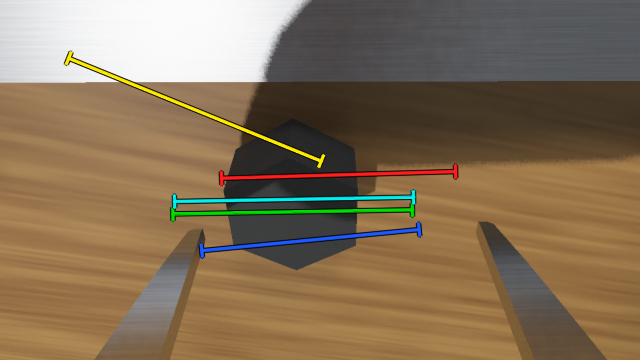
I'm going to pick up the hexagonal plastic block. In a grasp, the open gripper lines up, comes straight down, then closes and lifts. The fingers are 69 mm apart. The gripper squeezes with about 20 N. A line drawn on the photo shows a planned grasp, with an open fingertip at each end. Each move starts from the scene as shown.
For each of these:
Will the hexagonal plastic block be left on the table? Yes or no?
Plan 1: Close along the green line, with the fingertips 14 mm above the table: No
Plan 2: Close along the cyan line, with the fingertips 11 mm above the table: No
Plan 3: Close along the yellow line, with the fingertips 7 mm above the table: Yes
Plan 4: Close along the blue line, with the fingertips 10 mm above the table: Yes
